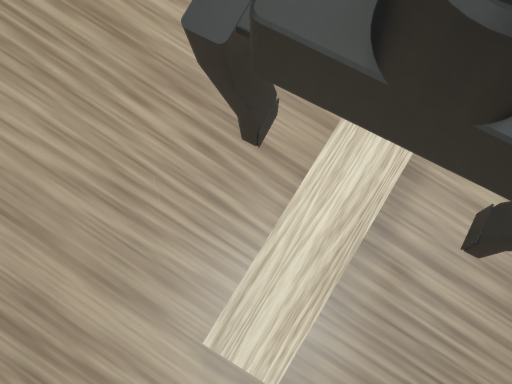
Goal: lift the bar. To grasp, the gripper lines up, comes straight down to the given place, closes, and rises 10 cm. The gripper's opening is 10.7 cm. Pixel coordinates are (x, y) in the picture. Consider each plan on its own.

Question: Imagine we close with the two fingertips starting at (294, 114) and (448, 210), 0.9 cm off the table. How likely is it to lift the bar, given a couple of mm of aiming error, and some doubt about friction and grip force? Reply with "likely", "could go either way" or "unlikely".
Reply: likely

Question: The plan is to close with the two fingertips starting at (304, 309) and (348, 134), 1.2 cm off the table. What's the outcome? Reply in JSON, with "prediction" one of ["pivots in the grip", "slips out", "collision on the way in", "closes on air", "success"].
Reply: {"prediction": "collision on the way in"}

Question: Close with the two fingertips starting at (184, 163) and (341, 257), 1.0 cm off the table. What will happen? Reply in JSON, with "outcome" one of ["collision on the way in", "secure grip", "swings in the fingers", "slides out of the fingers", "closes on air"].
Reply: {"outcome": "collision on the way in"}

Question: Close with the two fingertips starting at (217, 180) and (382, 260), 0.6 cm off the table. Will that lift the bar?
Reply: Yes

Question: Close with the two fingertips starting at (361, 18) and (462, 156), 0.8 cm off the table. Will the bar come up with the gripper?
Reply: No

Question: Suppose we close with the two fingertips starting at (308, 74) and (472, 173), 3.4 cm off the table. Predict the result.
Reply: The fingers miss it, and close on air.

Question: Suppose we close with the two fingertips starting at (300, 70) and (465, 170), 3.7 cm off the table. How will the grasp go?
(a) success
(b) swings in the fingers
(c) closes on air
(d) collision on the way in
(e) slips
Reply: c

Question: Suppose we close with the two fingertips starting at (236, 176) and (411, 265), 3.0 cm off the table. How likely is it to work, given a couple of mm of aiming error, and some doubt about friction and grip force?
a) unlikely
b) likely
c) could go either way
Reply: c
